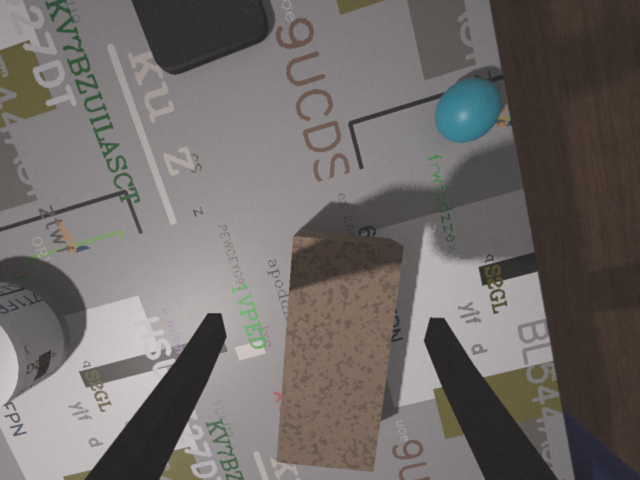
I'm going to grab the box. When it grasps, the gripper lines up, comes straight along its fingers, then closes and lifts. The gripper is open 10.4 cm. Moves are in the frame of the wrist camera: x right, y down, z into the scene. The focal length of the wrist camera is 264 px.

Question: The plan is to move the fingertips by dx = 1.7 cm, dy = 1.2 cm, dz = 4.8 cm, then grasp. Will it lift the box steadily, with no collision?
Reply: Yes
